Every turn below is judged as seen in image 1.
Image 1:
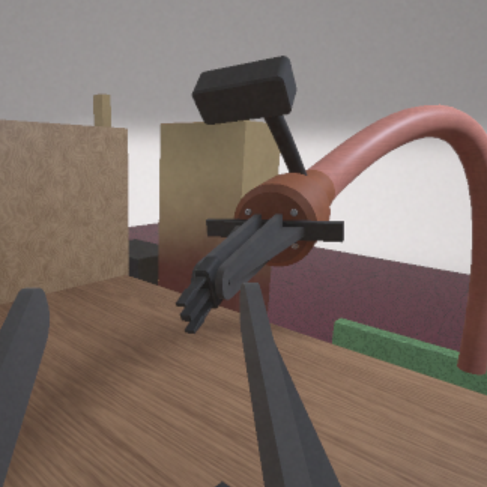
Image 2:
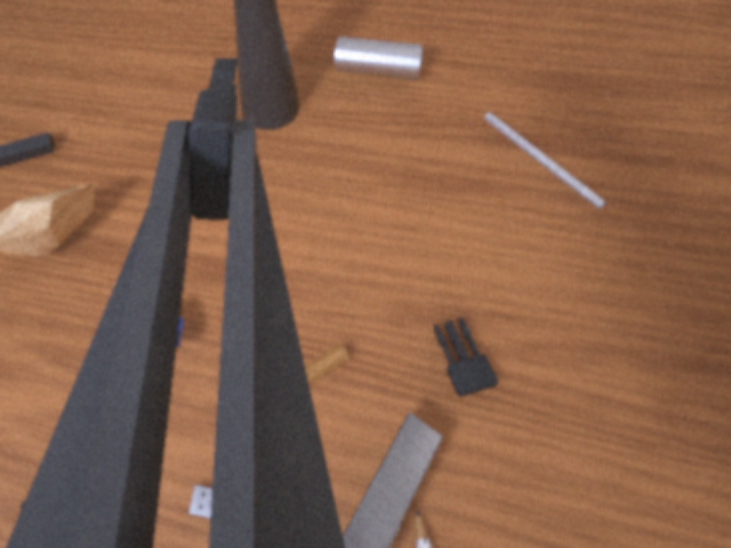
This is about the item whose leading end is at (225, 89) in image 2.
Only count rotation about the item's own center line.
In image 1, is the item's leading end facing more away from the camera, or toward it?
toward
